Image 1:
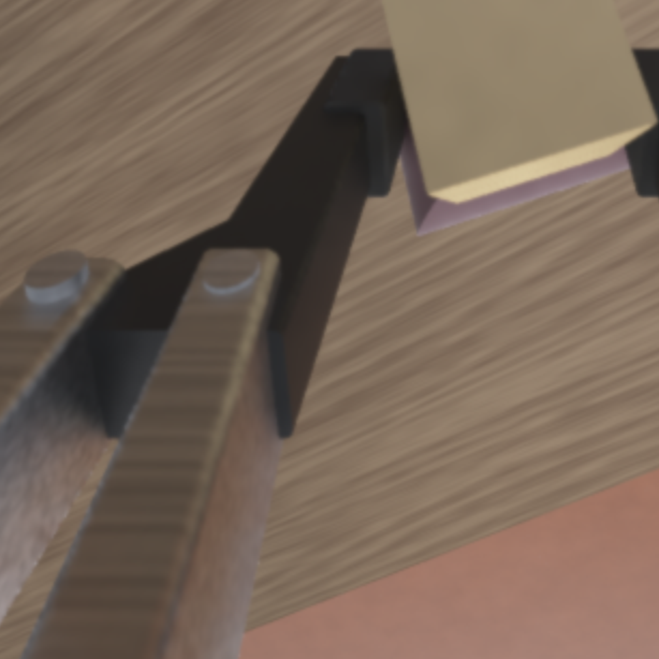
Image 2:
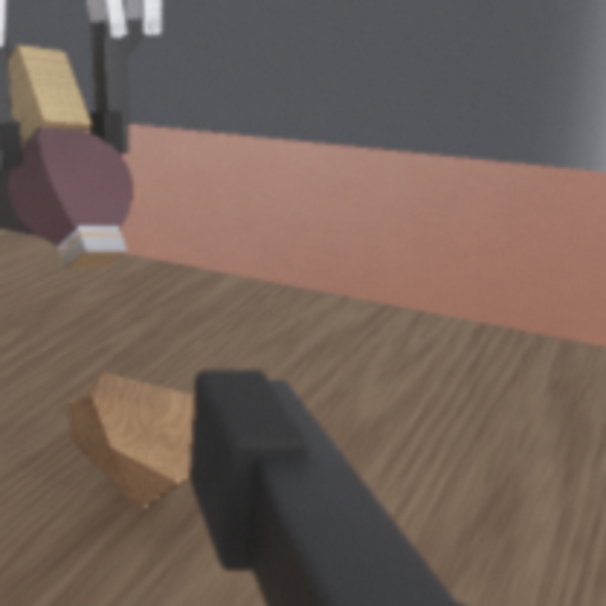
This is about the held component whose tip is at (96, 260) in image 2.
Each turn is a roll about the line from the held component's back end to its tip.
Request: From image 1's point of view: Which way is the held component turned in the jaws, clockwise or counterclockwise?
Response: counterclockwise

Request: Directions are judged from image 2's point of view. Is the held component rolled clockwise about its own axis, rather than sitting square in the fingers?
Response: yes

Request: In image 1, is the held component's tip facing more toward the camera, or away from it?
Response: away
